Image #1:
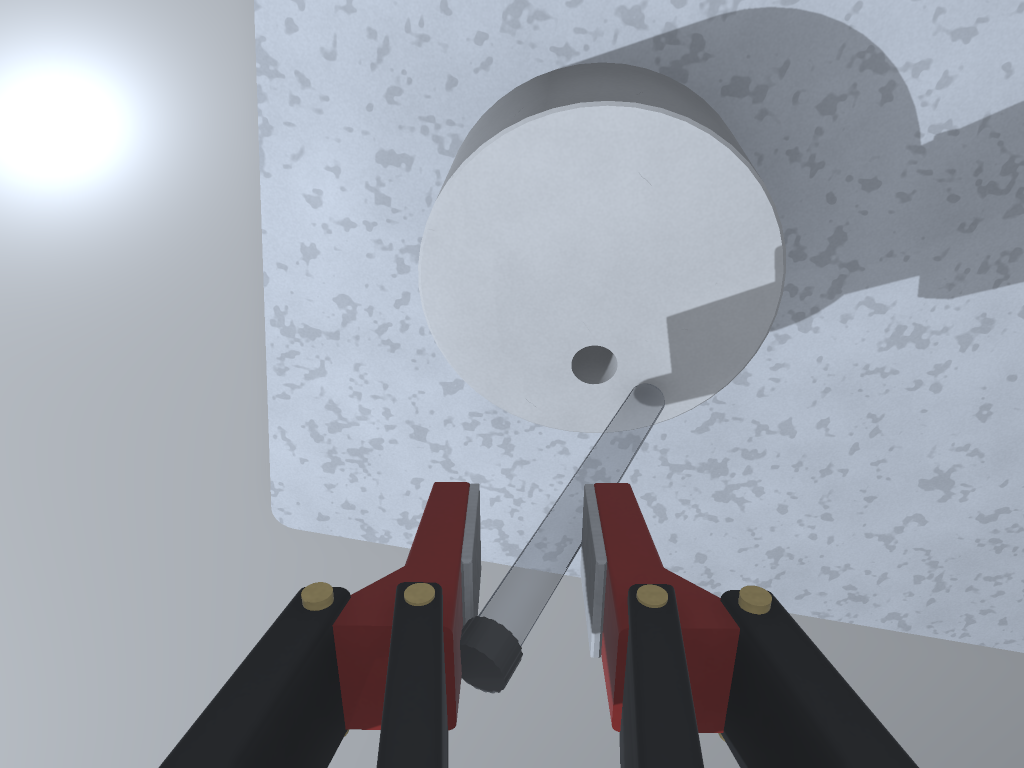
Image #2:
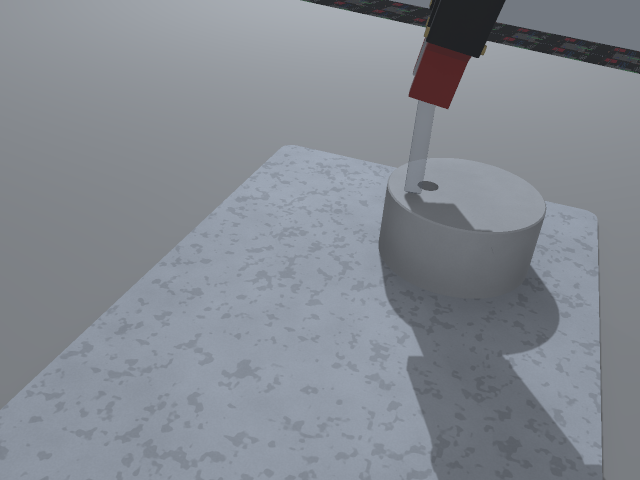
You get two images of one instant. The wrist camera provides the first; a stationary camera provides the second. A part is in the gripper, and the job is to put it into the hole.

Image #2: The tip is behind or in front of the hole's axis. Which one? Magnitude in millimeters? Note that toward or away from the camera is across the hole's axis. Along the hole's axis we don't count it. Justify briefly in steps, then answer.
Image #2: tip at [412, 192], hole at [428, 185]
Image #1: tip at [648, 397], hole at [594, 365]
Let g be the gap along the axis, d the offset away from image #2's camera, and s the offset to the right in image #2
s ≈ -7.4 mm
In image #2 it looks -4.8 mm out along the axis: 0.9 g + 0.44 d + 0.01 s = -4.8
In image #1 it looks 13.3 mm across the axis (right is positive): -0.99 d + 0.12 s = 13.3
Solving: g = 1.8 mm, d = -14.3 mm
Final answer: 14.3 mm in front

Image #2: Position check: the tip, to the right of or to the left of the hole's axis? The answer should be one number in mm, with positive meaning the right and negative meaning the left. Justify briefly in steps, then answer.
Tip at [412, 192], hole at [428, 185]
Gap along the axis ≈ 1.8 mm
Pushed straight in, it lands at [412, 195]
Its miss has a component of 14.1 px to the left
Scale that way ≈ 1.9 px/mm
Offset = 14.1 / 1.9 = 7.4 mm
Final answer: -7.4

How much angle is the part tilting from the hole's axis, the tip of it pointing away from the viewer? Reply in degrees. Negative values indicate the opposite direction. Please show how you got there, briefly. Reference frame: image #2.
If it were straight, the part would be seen about 63° from end-on
It's seen about 87° from end-on
Its rear end leans 87 - 63 = 24° away from the viewer, so its tip points toward the viewer
Final answer: -24
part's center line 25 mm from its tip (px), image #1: [612, 454]
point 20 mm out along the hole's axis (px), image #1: [596, 413]
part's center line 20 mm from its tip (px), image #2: [418, 154]
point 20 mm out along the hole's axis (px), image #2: [434, 151]
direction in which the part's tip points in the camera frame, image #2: [-0.14, 0.98, 0.15]
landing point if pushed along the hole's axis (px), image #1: [648, 393]
